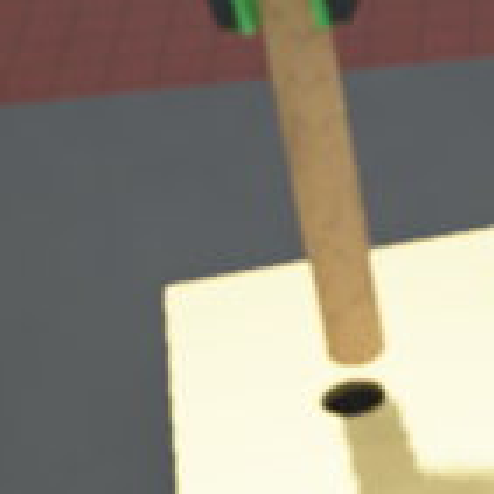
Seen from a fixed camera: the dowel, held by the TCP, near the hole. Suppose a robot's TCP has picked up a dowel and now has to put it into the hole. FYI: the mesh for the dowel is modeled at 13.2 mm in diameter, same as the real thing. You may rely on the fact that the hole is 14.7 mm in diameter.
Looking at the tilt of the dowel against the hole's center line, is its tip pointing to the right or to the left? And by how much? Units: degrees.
0°
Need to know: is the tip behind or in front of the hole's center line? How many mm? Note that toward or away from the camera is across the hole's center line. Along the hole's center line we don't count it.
In front, 0.7 mm
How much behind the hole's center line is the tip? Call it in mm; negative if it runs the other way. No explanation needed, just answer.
-0.7
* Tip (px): [357, 352]
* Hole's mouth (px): [352, 397]
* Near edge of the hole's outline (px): [356, 415]
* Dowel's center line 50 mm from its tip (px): [320, 153]
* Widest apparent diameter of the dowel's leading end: 55 px
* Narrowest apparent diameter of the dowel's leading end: 31 px
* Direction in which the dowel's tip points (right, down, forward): [0.11, 0.80, 0.59]
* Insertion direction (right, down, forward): [0.12, 0.81, 0.57]
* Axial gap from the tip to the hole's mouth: 11.5 mm
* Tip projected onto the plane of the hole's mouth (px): [365, 396]
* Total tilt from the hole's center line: 1°
